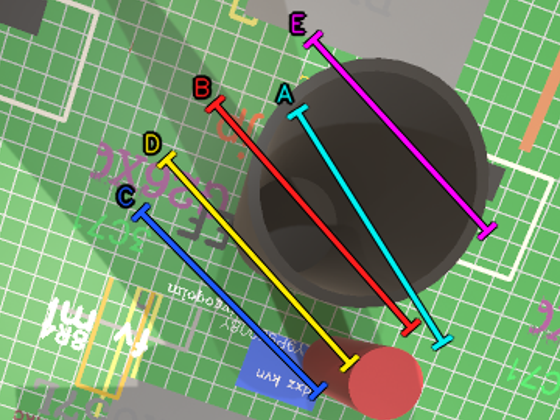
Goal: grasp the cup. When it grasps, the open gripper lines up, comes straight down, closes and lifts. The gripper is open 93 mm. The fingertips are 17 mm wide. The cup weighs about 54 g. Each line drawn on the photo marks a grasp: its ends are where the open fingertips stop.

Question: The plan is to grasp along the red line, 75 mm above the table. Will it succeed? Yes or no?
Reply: Yes
